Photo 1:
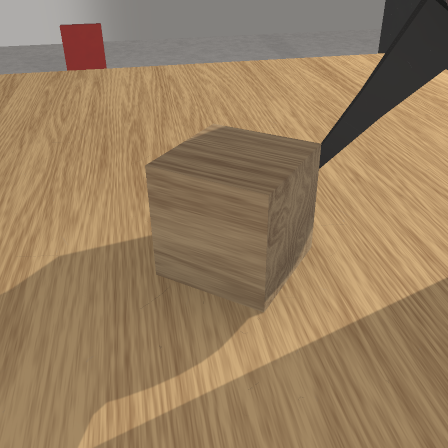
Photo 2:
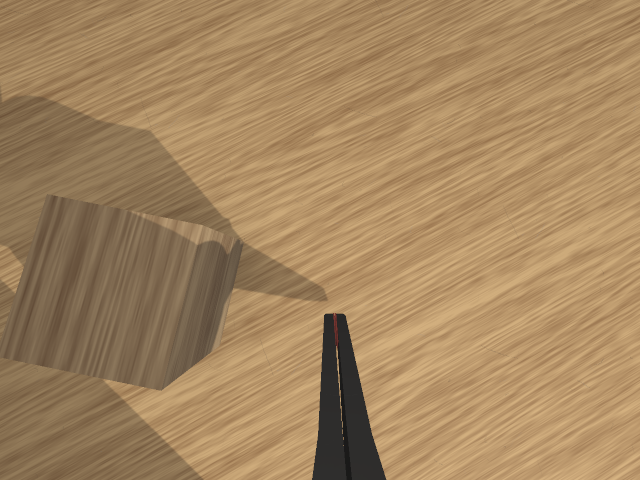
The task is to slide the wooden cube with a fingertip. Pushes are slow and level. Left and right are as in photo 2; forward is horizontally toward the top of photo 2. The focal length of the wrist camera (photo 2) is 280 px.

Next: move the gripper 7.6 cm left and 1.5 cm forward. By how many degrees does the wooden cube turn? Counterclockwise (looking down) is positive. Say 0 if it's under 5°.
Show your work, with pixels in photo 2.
The push goes from (334, 316) to (196, 289).
In photo 2, it goes mostly left.
The center of mass is at (150, 284). Projected to the push's height, it's at (172, 283).
The push's line passes through the center of mass.
Pushing left, through the center of mass, slides it with almost no turn.
Answer: 0
